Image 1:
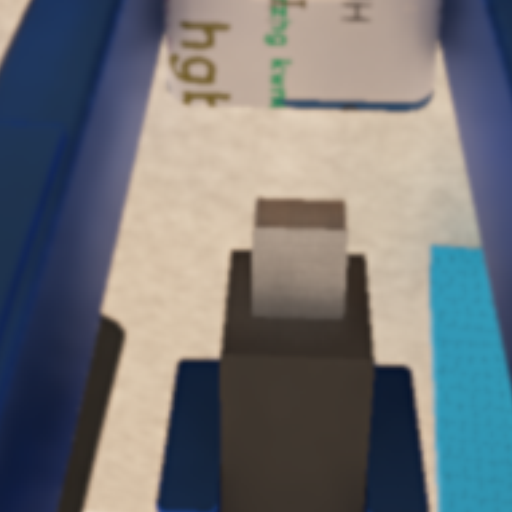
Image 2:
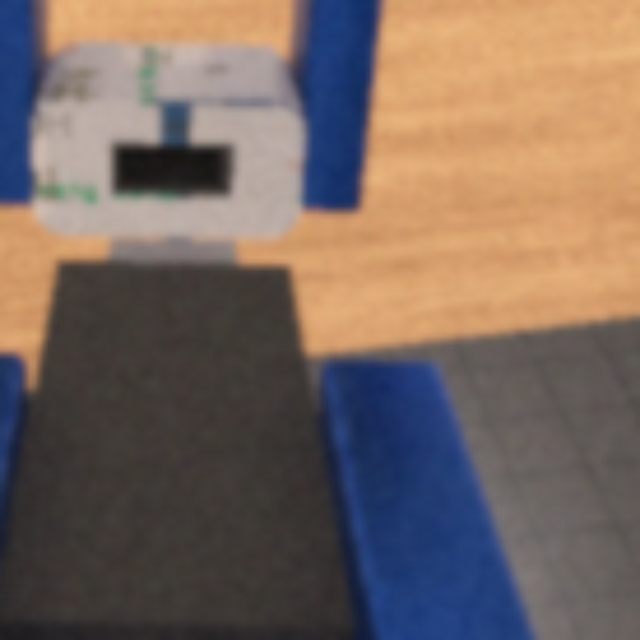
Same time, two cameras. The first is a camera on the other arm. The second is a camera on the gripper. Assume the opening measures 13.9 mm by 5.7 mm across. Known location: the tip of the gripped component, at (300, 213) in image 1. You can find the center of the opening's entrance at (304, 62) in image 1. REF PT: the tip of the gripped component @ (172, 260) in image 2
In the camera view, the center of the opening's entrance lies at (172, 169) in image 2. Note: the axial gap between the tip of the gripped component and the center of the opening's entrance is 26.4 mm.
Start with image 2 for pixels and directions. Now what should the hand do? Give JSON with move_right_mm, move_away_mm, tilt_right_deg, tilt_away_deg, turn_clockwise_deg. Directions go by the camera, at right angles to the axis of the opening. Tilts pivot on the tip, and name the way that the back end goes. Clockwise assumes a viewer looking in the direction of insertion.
{"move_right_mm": 0.0, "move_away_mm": 0.1, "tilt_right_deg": 0, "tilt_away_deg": 0, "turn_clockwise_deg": 0}
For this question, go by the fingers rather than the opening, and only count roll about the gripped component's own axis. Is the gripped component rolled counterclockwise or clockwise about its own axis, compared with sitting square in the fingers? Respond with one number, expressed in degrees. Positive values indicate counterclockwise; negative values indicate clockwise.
0
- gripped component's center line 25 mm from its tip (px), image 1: (296, 338)
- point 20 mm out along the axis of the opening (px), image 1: (301, 178)
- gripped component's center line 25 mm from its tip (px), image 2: (171, 380)
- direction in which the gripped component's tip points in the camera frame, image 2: [0.02, -0.40, 0.92]
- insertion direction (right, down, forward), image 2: [0.02, -0.40, 0.92]
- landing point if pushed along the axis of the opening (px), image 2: (172, 169)
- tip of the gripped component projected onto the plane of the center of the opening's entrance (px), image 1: (304, 62)
